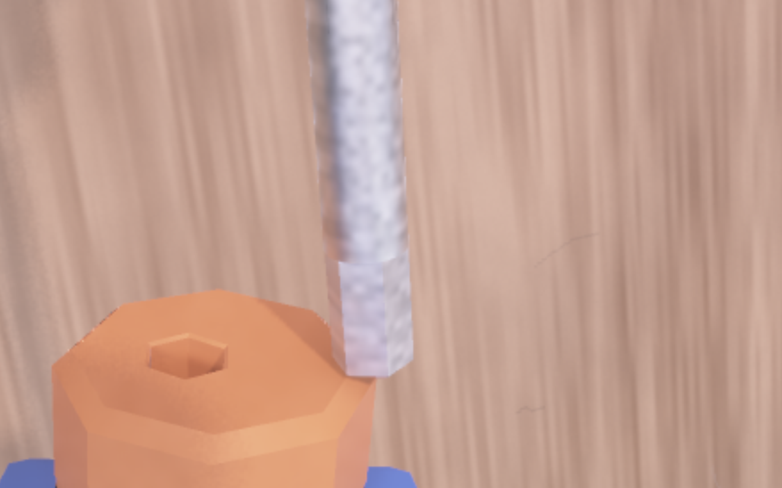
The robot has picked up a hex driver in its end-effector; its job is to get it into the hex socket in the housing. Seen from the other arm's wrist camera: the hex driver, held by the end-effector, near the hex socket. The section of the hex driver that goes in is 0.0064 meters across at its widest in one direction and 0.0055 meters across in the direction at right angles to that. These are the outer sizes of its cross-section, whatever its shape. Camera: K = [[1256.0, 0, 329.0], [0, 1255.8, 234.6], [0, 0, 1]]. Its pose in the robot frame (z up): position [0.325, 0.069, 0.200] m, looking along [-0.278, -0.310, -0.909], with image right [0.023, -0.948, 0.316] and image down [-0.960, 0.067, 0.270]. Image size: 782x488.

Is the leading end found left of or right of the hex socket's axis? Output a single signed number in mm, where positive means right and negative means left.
15

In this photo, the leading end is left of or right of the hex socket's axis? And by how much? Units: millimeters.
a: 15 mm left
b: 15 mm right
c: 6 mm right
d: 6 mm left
b

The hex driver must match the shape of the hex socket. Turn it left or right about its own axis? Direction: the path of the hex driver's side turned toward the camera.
left

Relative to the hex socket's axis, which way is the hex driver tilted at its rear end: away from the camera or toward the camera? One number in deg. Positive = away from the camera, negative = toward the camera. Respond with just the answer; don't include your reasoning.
1

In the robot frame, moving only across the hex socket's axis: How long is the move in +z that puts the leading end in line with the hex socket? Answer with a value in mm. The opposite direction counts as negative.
-5

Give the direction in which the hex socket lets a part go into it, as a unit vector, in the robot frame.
[-0.99, 0.00, -0.15]

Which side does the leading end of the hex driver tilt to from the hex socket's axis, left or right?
right

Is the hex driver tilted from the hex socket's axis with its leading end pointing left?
no

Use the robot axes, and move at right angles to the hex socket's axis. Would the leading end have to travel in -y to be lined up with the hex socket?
no

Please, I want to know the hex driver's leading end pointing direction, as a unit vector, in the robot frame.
[-0.99, -0.13, -0.10]

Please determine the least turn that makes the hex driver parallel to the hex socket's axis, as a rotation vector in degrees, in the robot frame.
[1, -3, -7]
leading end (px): (373, 362)
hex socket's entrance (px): (187, 355)
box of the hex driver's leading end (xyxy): [334, 344, 411, 380]
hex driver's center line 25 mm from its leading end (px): (354, 51)
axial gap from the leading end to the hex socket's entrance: 0 mm
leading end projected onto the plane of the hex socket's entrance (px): (372, 367)
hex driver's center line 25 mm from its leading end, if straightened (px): (403, 52)
